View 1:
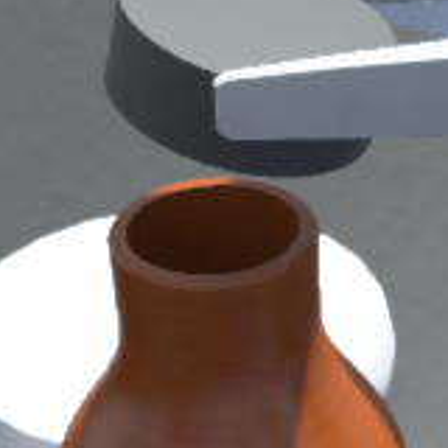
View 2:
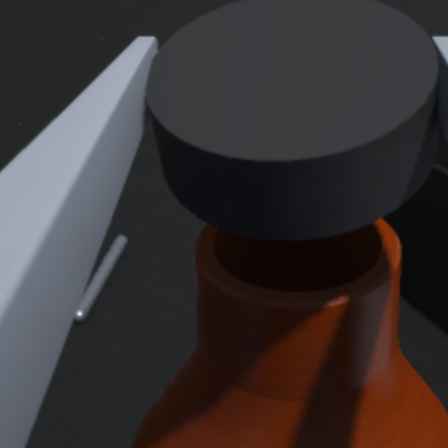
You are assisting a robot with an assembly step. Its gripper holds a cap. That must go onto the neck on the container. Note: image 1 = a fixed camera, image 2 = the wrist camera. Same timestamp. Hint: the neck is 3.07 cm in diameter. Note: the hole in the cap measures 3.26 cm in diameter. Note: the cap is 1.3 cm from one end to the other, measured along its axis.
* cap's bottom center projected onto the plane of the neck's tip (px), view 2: x=298, y=260
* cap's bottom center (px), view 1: x=240, y=102
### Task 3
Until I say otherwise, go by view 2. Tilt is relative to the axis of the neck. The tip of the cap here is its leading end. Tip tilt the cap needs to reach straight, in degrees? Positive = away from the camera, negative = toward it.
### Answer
-14°
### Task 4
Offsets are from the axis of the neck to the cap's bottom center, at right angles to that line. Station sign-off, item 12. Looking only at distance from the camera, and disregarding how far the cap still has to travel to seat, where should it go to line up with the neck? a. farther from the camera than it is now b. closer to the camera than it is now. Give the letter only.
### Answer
a
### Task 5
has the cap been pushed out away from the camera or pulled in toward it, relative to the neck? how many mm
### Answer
pulled in toward the camera, 5 mm
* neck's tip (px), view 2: x=297, y=241
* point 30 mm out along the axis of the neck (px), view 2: x=297, y=52
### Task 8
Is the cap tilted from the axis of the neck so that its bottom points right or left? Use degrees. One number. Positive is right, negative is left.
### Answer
5
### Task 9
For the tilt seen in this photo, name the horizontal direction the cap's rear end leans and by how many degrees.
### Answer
Left, 5°
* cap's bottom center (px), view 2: x=298, y=140
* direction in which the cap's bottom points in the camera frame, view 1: [-0.23, 0.73, 0.64]
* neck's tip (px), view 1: x=213, y=228
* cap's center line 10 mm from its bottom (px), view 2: x=292, y=81
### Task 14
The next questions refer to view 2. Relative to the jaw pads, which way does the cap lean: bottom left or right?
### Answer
right
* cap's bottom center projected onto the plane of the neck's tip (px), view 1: x=247, y=223
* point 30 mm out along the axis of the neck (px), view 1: x=197, y=29
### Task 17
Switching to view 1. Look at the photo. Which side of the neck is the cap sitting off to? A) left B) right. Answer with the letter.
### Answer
B
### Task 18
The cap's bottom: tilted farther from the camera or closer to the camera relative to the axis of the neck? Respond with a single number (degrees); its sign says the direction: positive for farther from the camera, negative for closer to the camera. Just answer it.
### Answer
4
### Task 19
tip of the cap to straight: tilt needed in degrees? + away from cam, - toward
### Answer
-4°
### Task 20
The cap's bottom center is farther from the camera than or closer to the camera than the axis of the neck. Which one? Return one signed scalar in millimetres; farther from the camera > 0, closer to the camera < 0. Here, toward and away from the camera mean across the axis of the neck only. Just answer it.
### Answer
1
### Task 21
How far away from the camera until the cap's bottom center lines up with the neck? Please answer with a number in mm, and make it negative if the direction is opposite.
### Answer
-1
